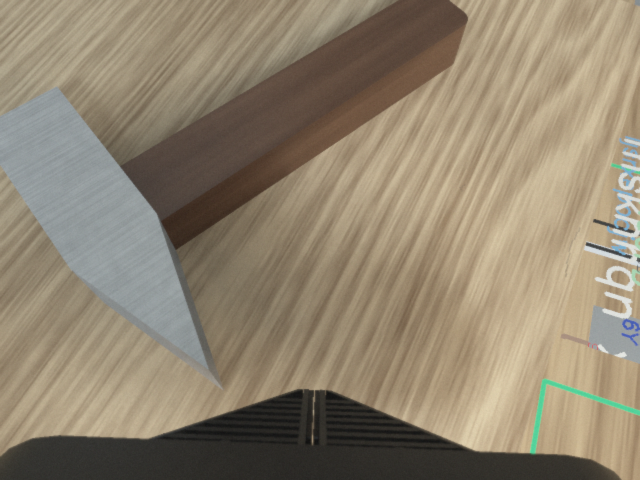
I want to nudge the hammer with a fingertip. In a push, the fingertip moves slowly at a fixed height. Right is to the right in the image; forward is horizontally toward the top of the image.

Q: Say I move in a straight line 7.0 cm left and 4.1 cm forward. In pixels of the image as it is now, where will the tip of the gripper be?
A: (94, 265)

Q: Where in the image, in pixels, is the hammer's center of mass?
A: (118, 210)

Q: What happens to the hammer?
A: It slides, and turns clockwise by about 35° (seen from above).

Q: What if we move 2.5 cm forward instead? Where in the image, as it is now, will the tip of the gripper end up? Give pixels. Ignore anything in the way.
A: (314, 314)

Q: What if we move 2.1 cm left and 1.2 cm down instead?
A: (244, 405)
